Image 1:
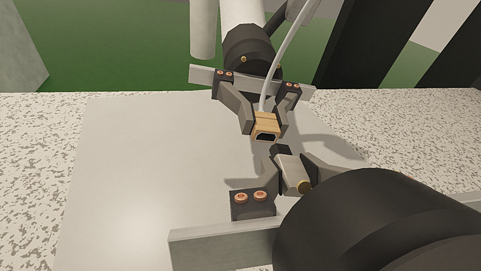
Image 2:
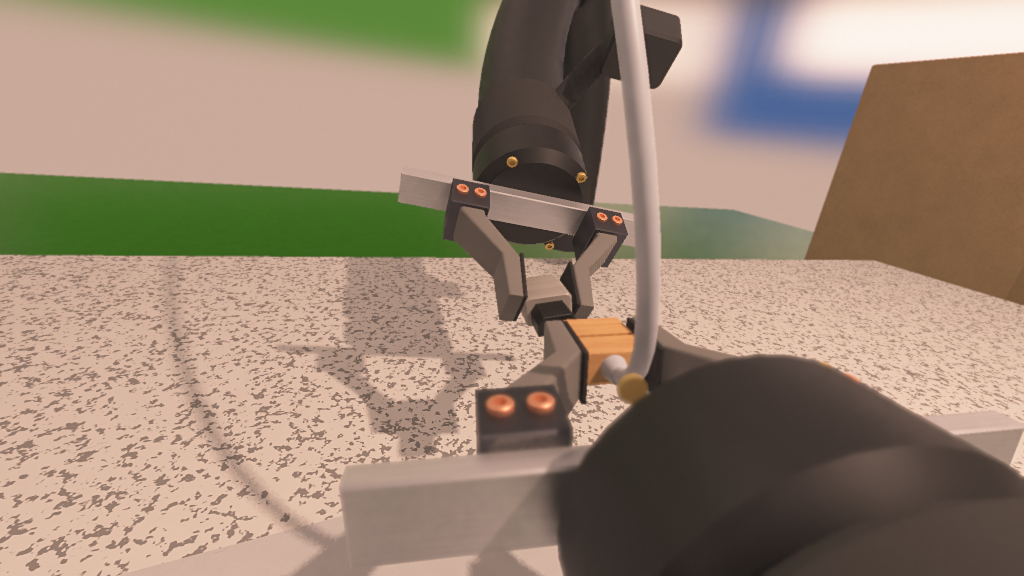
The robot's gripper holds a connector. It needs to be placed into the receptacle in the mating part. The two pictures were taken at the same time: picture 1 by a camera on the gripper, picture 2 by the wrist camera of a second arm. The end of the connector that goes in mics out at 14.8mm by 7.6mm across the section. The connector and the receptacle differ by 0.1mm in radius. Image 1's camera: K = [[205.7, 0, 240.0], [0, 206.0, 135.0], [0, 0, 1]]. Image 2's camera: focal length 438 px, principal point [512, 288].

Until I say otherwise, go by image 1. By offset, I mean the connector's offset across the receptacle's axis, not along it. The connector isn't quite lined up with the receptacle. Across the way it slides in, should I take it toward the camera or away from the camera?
toward
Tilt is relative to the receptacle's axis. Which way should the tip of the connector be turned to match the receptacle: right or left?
Right
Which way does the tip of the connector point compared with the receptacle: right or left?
Left
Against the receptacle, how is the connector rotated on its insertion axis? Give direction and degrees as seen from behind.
Clockwise 5°
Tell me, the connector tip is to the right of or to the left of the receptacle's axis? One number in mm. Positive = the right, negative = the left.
8
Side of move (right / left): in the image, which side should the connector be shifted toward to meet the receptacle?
Left
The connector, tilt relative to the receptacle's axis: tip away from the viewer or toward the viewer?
Away
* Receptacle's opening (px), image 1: [266, 137]
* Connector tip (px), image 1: [279, 147]
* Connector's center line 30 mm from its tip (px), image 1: [292, 180]
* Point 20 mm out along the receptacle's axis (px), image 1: [271, 157]
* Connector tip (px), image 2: [557, 325]
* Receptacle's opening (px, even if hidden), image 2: [589, 335]
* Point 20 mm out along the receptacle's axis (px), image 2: [573, 315]
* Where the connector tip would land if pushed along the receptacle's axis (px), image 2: [564, 335]
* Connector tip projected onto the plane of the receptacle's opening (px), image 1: [277, 137]
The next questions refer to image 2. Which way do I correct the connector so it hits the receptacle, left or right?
right
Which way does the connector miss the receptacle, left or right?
left
